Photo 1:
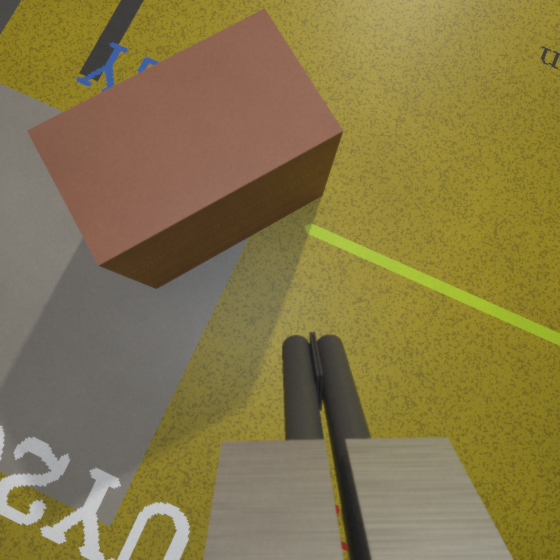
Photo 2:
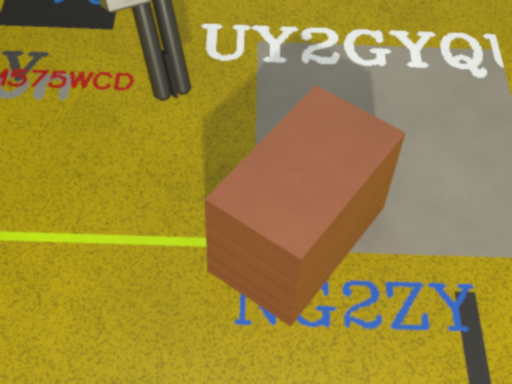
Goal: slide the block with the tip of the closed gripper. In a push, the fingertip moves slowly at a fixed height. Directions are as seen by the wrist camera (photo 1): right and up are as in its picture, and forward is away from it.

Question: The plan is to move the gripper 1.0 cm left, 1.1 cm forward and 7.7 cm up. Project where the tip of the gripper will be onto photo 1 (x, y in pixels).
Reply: (275, 87)

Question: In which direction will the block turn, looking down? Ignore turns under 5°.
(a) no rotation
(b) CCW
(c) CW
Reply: b

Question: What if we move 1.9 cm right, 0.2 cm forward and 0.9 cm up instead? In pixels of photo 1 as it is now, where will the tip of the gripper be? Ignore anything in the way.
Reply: (378, 313)

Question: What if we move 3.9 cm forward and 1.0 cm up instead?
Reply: (303, 304)

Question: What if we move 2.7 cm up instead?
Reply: (311, 251)

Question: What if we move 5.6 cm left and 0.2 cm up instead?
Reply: (111, 339)

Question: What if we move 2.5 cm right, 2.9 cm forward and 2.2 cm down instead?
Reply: (377, 396)

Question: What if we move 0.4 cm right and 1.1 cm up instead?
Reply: (326, 307)

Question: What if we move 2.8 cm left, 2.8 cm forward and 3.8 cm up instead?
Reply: (224, 223)
